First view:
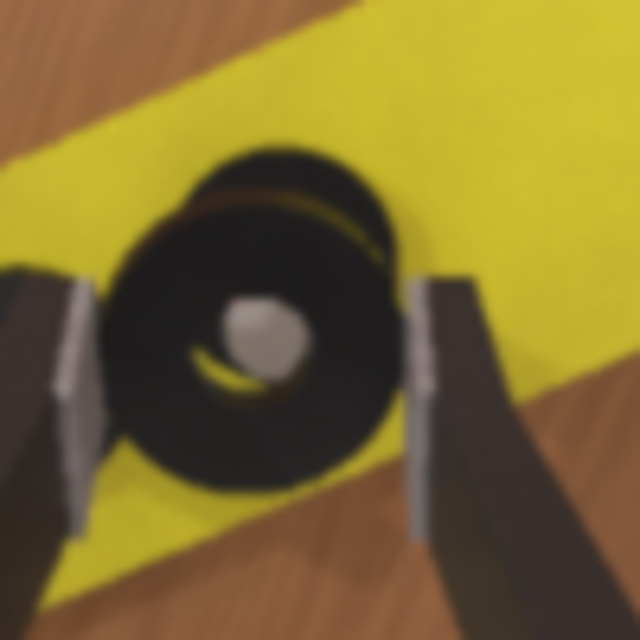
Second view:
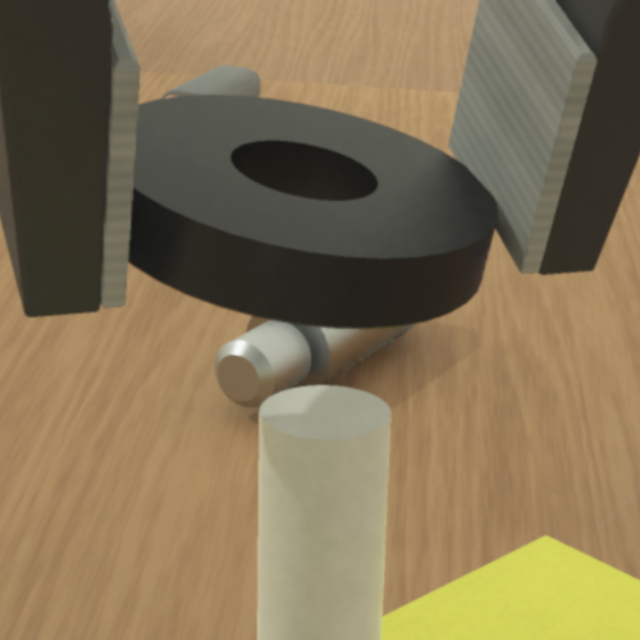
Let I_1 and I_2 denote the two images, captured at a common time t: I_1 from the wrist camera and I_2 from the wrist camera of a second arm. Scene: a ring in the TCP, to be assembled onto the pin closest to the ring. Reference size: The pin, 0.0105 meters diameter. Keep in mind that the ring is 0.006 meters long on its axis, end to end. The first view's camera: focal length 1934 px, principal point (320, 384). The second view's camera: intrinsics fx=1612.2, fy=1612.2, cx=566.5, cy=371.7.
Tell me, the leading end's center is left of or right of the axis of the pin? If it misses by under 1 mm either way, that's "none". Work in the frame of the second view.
Left

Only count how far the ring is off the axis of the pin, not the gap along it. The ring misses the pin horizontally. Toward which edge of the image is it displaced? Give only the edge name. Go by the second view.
left

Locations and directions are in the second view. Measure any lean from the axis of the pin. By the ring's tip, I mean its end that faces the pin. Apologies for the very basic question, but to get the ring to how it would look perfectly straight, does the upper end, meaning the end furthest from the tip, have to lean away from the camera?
Yes

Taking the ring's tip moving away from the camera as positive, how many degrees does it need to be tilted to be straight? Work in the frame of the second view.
-5°

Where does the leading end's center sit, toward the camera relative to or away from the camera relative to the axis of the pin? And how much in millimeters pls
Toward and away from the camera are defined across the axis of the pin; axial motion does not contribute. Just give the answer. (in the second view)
Away, 1.8 mm

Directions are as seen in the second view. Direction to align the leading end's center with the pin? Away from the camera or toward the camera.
Toward

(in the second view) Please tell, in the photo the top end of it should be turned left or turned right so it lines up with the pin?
left

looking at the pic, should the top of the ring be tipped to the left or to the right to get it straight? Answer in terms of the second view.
left
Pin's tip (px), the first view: (274, 331)
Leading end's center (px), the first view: (249, 334)
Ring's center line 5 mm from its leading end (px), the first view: (253, 352)
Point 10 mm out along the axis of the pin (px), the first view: (272, 351)
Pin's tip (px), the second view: (325, 411)
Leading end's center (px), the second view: (292, 238)
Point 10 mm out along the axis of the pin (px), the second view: (328, 295)
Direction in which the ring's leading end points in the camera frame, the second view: [-0.24, 0.87, 0.44]
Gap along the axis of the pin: 14.0 mm
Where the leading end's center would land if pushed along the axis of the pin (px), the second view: (289, 401)
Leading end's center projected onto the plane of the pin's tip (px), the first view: (254, 307)

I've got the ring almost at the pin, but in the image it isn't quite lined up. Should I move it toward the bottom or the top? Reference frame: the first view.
bottom

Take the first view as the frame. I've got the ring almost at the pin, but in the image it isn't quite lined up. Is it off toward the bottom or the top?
top
